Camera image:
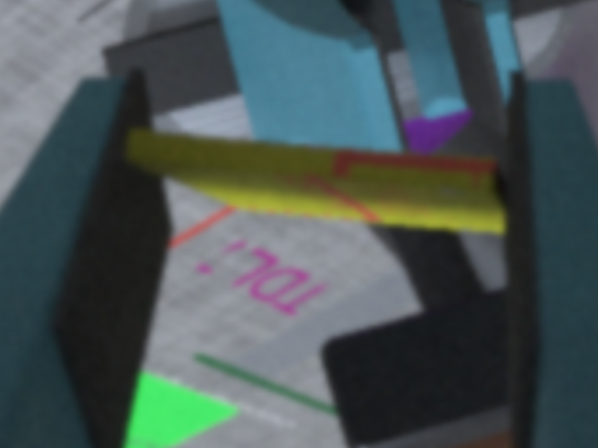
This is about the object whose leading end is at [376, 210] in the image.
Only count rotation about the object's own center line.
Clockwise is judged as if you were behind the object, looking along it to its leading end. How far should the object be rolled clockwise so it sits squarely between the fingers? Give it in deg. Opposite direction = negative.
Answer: -5
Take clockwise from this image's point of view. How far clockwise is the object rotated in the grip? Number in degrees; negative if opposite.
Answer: 5
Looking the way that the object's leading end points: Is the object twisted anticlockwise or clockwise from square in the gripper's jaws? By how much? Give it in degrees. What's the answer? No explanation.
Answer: clockwise, 5 degrees
